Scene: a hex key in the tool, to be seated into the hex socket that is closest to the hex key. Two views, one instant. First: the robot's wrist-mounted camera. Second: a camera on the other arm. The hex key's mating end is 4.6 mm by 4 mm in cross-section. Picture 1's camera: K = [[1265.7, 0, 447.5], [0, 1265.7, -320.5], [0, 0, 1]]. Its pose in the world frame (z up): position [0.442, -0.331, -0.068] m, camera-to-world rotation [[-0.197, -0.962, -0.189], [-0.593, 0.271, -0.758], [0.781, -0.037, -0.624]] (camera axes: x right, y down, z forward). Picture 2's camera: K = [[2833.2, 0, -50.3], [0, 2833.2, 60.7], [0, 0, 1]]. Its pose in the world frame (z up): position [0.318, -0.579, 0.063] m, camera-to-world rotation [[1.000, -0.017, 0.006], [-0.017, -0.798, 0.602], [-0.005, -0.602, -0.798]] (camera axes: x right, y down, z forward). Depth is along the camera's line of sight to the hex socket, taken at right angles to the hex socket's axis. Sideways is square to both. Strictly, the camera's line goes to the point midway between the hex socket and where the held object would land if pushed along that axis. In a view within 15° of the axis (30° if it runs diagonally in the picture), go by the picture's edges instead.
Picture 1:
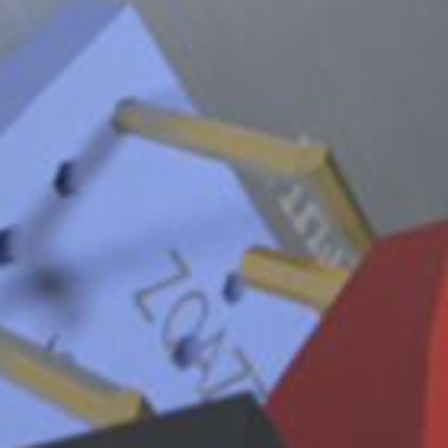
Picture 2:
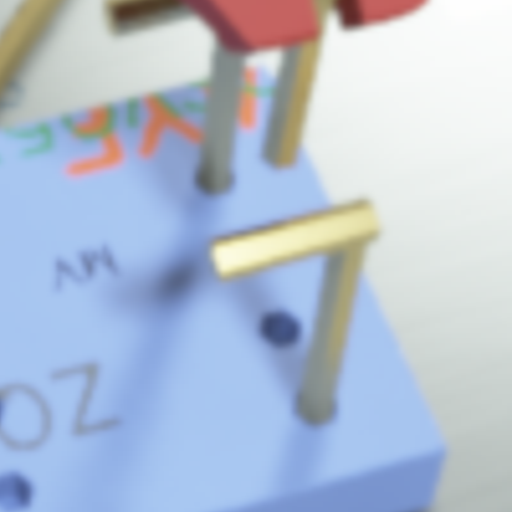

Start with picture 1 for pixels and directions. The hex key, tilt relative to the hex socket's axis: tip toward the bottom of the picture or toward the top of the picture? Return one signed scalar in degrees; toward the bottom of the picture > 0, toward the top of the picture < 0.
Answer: 2

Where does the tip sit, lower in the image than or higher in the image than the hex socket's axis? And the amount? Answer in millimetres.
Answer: 2.3 mm lower

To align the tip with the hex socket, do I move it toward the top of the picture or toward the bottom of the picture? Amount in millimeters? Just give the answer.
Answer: 2.3 mm up

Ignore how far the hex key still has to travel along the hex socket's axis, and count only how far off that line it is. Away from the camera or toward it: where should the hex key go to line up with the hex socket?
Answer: Toward it

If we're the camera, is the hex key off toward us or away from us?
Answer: away from us
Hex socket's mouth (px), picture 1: (69,177)
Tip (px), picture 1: (249,264)
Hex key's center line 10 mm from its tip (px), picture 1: (311,283)
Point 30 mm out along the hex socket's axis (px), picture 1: (222,231)
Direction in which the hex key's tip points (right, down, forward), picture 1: [-0.78, 0.07, 0.63]
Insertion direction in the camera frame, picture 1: [-0.78, 0.04, 0.62]
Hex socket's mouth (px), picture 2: (280,328)
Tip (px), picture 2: (279,155)
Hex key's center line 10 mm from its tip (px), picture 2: (291,98)
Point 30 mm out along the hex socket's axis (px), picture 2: (305,178)
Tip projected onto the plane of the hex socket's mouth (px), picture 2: (253,327)
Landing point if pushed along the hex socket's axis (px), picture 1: (74,199)
